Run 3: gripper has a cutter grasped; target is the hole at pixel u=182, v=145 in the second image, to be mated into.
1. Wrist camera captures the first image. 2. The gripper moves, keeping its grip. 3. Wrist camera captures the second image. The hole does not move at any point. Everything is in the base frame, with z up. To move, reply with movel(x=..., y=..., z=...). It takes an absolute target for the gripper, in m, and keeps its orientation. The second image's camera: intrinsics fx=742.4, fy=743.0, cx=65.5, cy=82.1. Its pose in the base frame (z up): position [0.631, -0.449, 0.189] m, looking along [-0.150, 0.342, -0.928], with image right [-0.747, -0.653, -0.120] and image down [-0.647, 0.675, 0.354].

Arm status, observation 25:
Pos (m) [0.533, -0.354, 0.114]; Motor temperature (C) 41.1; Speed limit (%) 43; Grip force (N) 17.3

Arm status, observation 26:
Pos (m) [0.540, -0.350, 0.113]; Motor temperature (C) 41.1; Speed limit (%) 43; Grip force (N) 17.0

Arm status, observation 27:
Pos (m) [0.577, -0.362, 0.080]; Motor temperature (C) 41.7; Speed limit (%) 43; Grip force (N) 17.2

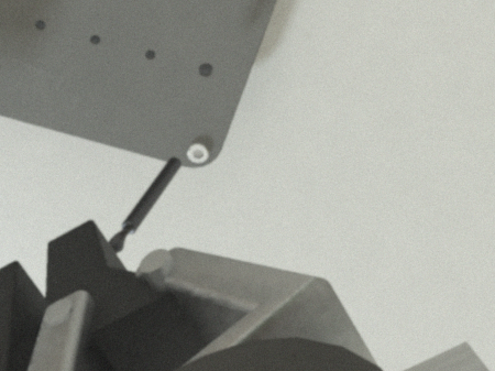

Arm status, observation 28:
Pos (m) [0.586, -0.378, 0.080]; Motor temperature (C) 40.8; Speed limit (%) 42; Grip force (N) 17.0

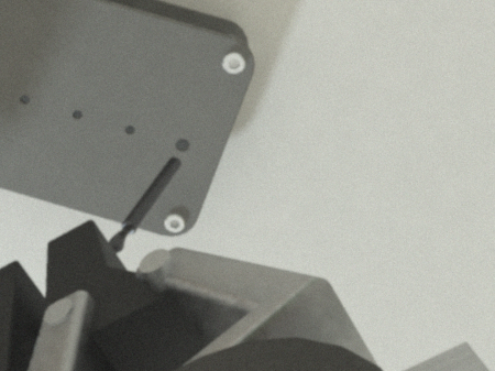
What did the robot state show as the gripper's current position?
[0.586, -0.378, 0.080]
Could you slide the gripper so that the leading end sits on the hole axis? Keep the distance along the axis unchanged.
movel(x=0.582, y=-0.377, z=0.080)
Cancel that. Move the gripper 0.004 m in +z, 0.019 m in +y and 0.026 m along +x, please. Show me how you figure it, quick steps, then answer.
Now at [0.586, -0.378, 0.080]
Move by [0.026, 0.019, 0.004]
x: 0.586 + 0.026 = 0.612
y: -0.378 + 0.019 = -0.359
z: 0.080 + 0.004 = 0.084
So: movel(x=0.612, y=-0.359, z=0.084)
